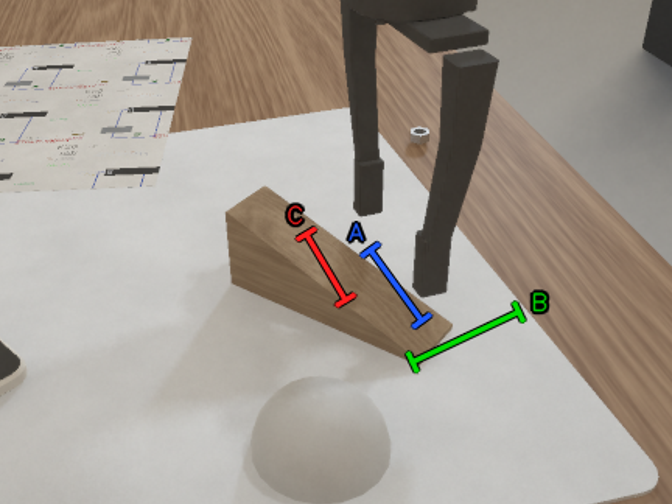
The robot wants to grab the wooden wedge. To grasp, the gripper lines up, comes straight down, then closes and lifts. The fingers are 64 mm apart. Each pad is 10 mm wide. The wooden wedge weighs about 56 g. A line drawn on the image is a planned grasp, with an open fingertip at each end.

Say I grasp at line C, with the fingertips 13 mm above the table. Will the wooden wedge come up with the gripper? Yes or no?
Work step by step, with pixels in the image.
Open fingertips: [306, 234] and [345, 300]
Way in: a finger hits the wooden wedge at [335, 290].
Answer: No
